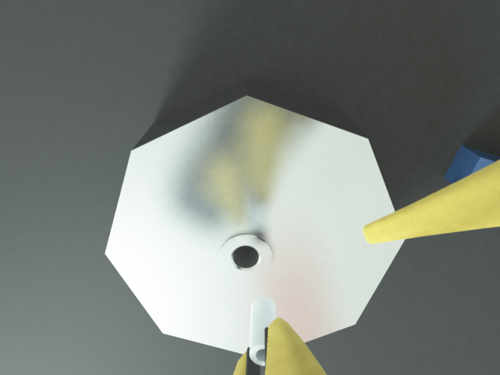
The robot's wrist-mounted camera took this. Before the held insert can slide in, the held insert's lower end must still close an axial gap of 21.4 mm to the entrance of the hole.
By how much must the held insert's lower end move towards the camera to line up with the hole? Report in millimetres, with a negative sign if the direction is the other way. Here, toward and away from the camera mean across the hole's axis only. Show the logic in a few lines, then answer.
Tip at (263, 306), hole at (245, 258)
Gap along the axis ≈ 21.4 mm
Pushed straight in, it lands at (260, 266)
Its miss has a component of 9.3 px away from the camera
Scale that way ≈ 2.35 px/mm
Offset = 9.3 / 2.35 = 4.0 mm
=> 4.0
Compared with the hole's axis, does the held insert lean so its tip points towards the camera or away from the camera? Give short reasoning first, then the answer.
If it were straight, the held insert would be seen about 40° from end-on
It's seen about 36° from end-on
Its rear end leans 40 - 36 = 4° towards the camera, so its tip points away from the camera
=> away
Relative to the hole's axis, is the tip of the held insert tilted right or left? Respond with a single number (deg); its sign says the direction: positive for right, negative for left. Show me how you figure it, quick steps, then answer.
Tip at (263, 306)
20 mm back along its center line: (263, 352)
If it were straight, that would be at (266, 356)
The difference has a component of 2.6 px left
At about 3.75 px/mm, that's 2.6 / 3.75 = 0.7 mm
Its rear end leans asin(0.7 / 20) = 2° that way, so its tip points right
=> 2
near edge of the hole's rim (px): (245, 246)
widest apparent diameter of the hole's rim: 26 px
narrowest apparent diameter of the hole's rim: 22 px
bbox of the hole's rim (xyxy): [232, 246, 259, 269]
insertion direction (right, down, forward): [-0.01, -0.40, 0.92]
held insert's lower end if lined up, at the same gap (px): (245, 296)
